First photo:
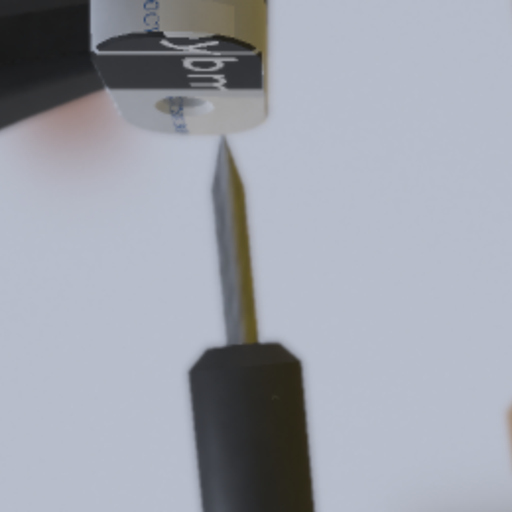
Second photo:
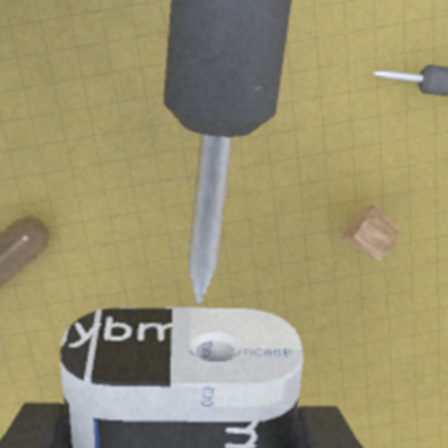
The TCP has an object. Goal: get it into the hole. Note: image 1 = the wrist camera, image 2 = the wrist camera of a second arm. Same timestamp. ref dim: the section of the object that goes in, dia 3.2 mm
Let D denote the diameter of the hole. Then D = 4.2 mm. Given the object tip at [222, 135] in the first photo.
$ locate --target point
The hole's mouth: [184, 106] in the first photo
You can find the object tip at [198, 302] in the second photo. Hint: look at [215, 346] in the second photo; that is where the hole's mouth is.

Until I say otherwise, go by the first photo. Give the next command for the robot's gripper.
Tilt the object's rear end 6 degrees left and 4 degrees closer to the camera, pivoting on its leading end. Shift the object 0.35 cm left and 0.21 cm farther from the camera. Then guide it straight in.
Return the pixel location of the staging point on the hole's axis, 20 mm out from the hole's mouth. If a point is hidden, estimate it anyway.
[184, 323]
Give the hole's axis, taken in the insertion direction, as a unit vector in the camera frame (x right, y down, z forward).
[0.00, -1.00, -0.05]
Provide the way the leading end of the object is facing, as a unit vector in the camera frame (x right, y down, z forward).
[-0.09, -0.99, -0.12]
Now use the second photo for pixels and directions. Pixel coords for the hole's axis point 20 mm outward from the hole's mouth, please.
[222, 168]
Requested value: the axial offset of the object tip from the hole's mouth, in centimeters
0.31 cm
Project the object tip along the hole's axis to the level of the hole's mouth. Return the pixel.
[197, 326]
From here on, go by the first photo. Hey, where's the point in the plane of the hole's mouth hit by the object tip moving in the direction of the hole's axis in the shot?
[222, 100]
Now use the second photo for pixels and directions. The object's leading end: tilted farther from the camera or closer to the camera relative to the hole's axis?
Closer
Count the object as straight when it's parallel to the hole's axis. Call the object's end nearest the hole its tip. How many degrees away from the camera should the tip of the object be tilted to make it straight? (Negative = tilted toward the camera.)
5°
